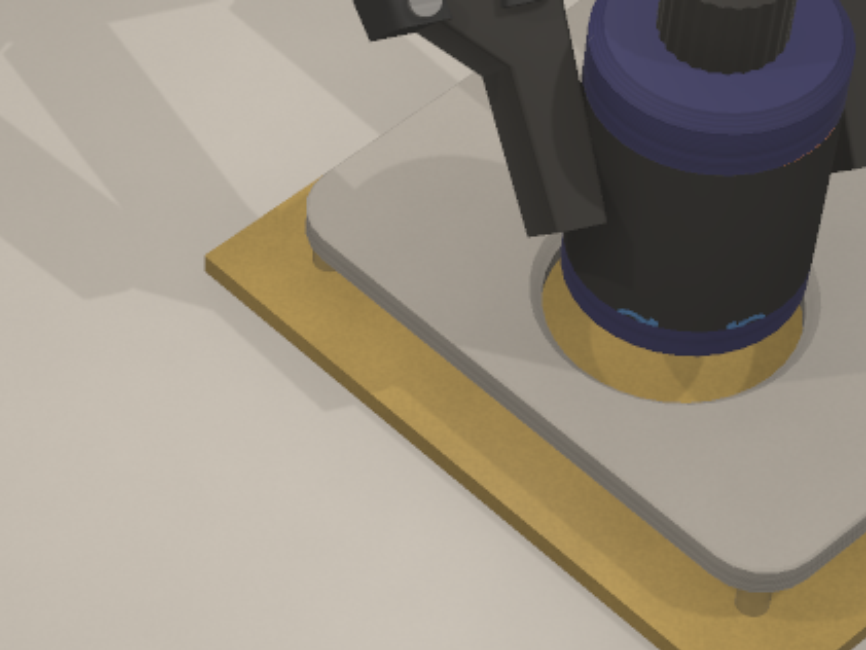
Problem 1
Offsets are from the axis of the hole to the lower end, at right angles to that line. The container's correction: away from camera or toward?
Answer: Away from the camera.

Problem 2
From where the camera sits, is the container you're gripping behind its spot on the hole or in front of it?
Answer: In front

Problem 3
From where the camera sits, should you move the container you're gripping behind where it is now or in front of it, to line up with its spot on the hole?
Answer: Behind

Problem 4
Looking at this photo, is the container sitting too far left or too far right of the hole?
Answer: It's sitting too far right.

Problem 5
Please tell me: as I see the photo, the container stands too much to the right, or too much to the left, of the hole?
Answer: Too much to the right
